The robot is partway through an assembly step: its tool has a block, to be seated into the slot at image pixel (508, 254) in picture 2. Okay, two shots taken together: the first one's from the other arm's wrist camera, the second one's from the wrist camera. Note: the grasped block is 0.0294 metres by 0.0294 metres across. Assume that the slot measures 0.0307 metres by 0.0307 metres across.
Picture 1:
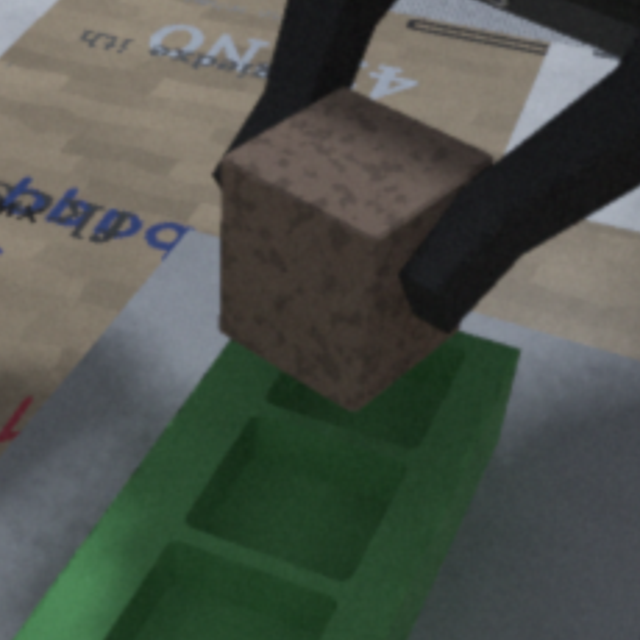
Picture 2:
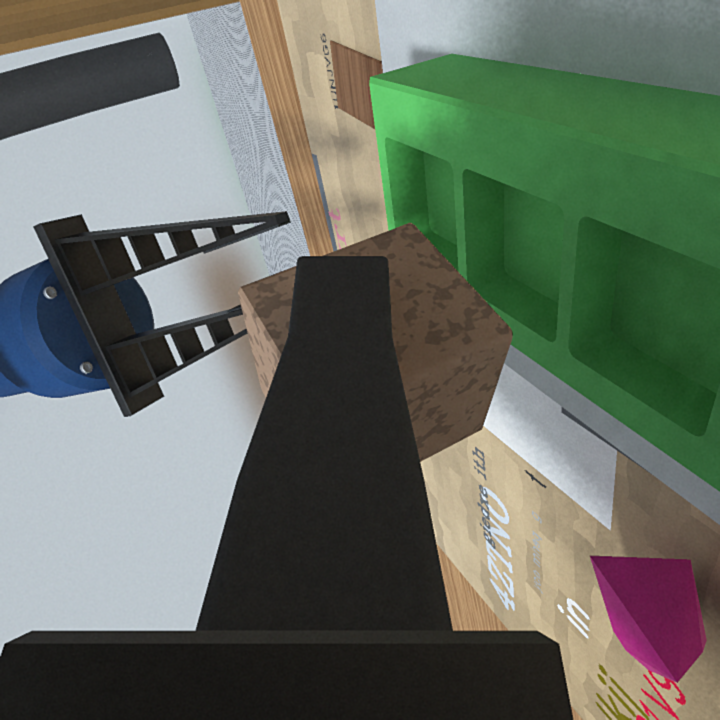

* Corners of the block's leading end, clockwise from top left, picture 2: (412, 222), (514, 331), (482, 428), (402, 327)

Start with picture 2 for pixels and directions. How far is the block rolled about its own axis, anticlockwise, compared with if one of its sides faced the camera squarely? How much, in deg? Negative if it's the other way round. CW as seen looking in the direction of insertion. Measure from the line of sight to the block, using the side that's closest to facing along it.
32.4

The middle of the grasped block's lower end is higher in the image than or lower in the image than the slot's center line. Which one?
Lower

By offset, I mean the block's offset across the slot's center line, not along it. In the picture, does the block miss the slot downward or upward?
It misses downward in the picture.
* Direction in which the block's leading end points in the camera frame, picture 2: [0.87, -0.39, 0.29]
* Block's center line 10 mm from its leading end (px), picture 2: (401, 350)
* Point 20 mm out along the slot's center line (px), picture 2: (429, 287)
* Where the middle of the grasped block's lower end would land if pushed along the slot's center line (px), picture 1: (328, 439)

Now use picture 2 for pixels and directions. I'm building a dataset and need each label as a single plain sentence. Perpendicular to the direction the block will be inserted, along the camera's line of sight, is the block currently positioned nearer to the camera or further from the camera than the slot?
It is positioned nearer to the camera.

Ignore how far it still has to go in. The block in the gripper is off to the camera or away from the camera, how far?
To the camera, 12 mm.
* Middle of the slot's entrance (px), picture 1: (298, 493)
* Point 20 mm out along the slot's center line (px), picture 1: (305, 409)
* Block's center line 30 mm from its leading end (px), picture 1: (356, 172)

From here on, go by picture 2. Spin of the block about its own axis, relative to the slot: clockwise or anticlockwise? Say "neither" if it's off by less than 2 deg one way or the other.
Clockwise

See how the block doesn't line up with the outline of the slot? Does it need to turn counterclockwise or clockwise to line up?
counterclockwise
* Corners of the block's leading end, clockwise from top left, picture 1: (219, 331), (328, 257), (459, 328), (352, 412)
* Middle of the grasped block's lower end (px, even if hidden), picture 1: (339, 330)
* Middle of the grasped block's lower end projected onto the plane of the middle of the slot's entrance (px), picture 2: (557, 279)
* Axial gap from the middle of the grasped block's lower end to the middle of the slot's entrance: 26 mm
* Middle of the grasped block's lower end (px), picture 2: (448, 329)
